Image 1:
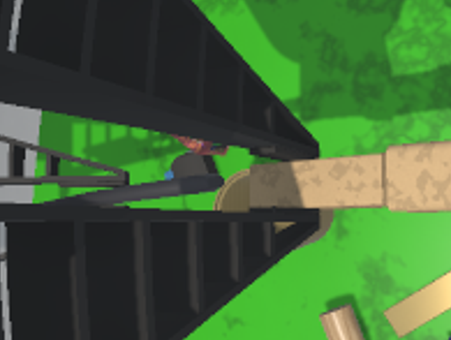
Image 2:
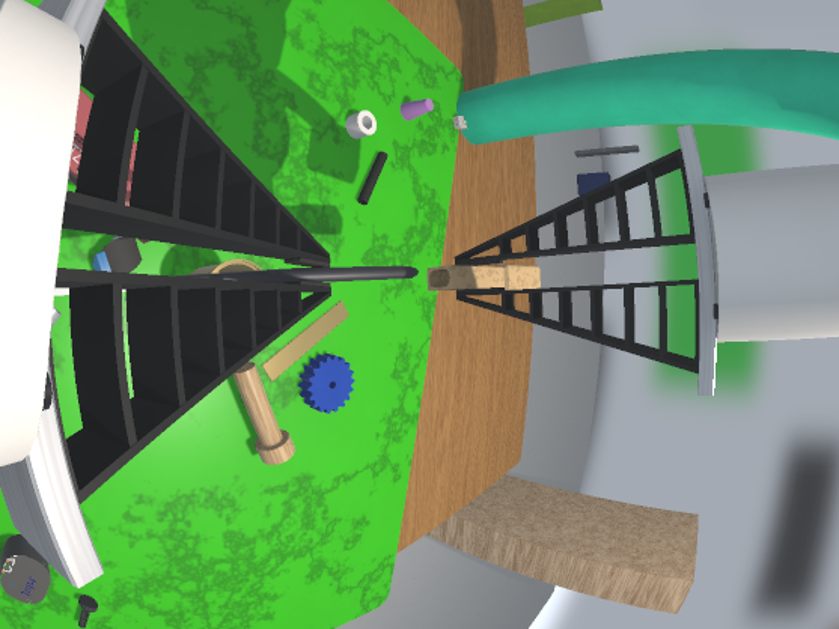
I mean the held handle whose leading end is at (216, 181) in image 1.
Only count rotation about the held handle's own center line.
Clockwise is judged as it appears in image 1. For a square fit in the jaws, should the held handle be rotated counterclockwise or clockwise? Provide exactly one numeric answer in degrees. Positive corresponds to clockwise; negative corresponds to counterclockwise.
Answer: 8
